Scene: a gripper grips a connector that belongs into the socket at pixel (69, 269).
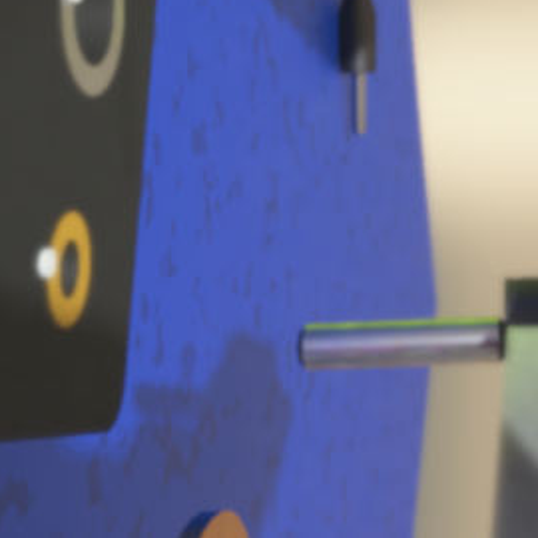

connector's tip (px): [300, 347]
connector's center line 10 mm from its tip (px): [414, 342]
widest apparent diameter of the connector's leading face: 33 px
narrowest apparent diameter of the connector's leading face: 5 px
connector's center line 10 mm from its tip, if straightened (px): [414, 347]
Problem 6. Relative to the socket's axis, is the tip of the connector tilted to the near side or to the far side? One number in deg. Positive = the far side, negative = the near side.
-1
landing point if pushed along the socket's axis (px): [146, 347]
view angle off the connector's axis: 80°
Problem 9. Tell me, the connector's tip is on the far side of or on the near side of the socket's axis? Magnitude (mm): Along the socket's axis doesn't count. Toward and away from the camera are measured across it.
20 mm to the far side
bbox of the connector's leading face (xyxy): [297, 330, 302, 363]
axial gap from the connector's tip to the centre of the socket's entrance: 13 mm
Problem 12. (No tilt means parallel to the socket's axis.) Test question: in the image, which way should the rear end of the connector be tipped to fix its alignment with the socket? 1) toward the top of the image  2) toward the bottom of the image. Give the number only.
2
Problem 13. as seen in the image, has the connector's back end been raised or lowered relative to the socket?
it's been raised.
